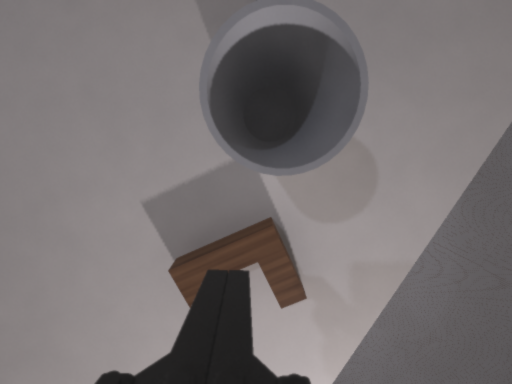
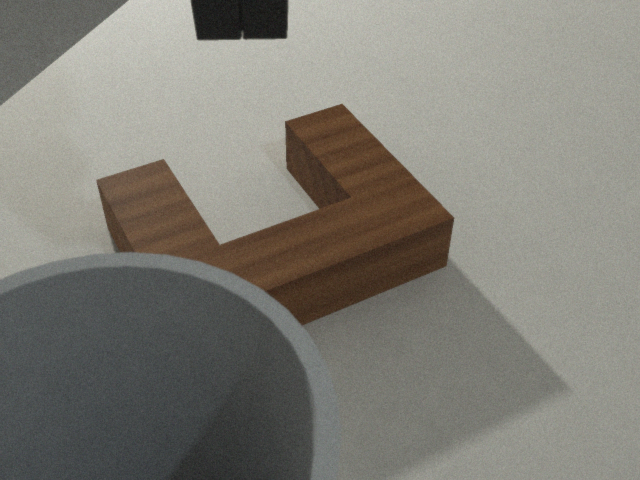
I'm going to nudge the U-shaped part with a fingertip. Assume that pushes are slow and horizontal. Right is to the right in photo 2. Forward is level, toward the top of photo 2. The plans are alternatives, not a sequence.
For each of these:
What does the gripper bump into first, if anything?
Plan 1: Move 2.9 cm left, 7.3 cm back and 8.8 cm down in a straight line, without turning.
The cup
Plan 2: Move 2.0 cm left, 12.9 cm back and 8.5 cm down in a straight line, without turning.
The cup
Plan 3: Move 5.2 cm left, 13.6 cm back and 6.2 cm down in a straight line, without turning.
The cup
